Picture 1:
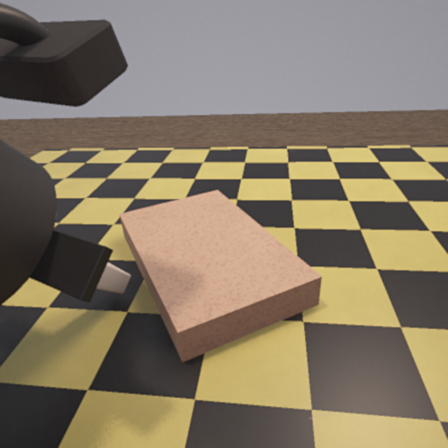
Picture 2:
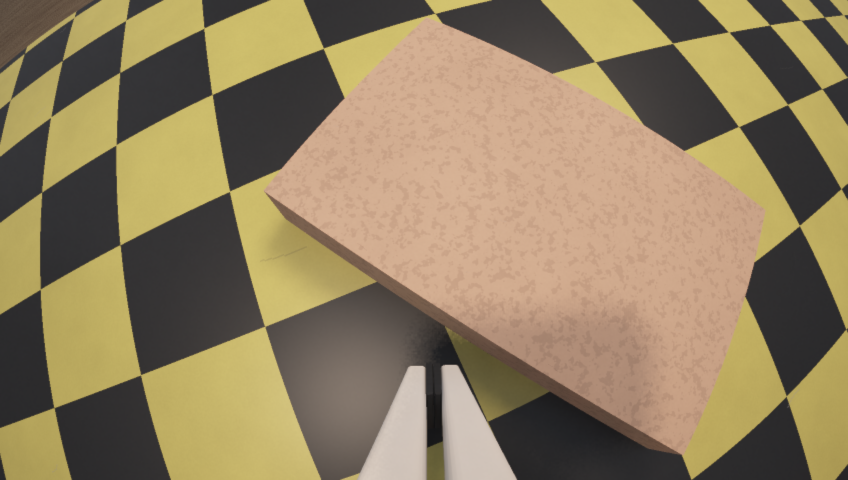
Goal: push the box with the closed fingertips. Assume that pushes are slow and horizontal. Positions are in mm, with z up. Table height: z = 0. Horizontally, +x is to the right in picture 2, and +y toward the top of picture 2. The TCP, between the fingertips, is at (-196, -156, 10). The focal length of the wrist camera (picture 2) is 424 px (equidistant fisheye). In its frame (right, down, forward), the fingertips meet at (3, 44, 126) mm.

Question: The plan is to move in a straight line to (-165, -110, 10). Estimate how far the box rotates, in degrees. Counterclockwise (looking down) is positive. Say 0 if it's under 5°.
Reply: 0
